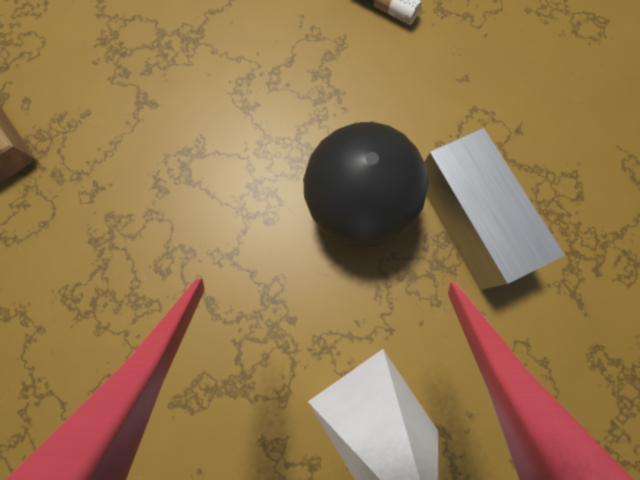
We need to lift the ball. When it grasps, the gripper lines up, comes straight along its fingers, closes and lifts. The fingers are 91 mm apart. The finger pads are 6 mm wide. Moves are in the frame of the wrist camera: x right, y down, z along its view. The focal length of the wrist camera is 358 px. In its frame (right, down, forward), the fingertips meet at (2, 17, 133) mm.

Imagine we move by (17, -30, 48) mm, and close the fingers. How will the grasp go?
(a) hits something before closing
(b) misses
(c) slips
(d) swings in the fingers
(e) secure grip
c

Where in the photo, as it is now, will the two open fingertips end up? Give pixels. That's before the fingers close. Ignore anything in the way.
(268, 212) and (449, 215)

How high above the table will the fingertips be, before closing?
57 mm

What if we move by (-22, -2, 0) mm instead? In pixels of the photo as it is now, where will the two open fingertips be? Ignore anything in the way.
(143, 278) and (388, 282)

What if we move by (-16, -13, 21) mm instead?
(182, 248) and (394, 251)

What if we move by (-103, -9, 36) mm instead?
(11, 255) and (201, 258)

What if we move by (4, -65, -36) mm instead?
(174, 61) and (510, 63)

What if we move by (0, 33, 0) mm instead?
(203, 371) and (448, 376)

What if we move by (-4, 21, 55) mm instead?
(229, 311) and (403, 314)

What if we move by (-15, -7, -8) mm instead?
(153, 266) and (412, 270)

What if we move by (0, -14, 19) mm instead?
(218, 245) and (432, 248)
